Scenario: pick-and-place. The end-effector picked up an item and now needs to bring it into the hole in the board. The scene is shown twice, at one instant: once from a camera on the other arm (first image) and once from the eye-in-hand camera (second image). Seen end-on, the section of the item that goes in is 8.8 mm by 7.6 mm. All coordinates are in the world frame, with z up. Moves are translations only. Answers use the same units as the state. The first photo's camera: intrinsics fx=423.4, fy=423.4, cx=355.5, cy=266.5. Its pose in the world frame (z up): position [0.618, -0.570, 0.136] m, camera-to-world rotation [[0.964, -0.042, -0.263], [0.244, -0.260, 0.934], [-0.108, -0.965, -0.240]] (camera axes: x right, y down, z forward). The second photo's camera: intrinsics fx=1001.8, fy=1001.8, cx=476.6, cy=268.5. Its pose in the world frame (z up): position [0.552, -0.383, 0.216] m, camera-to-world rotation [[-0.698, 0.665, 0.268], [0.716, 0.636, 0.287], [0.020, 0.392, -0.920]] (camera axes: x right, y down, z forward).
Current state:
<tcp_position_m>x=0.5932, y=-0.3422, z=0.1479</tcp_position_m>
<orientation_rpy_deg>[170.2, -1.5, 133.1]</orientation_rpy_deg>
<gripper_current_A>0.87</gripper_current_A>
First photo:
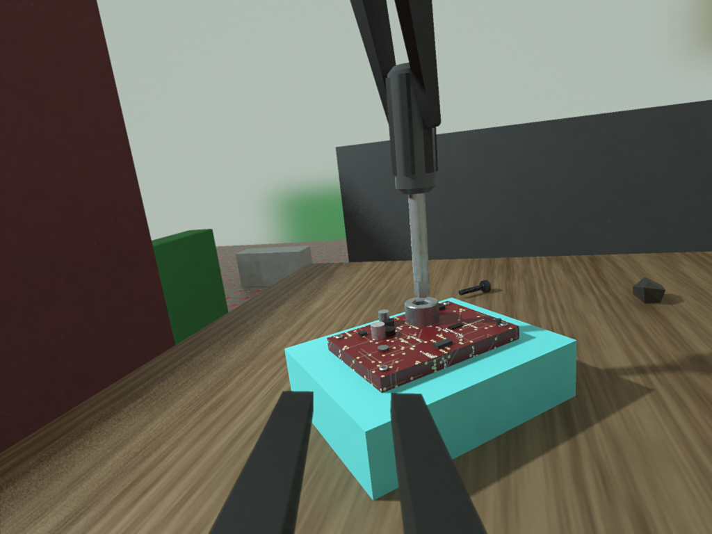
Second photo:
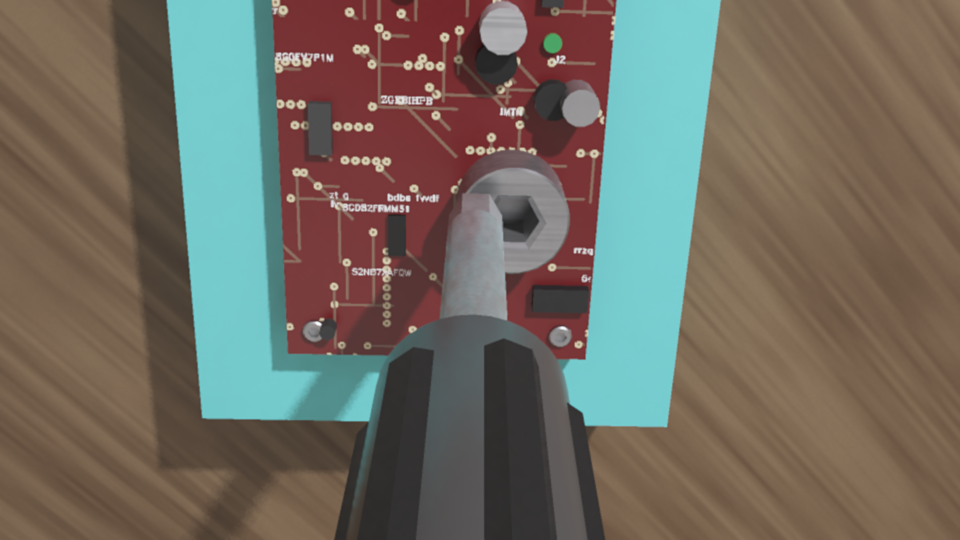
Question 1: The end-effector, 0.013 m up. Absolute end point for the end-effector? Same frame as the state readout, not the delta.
x=0.5932, y=-0.3422, z=0.1609
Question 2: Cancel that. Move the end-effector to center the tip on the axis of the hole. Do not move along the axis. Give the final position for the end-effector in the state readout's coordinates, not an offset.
x=0.5913, y=-0.3347, z=0.1479
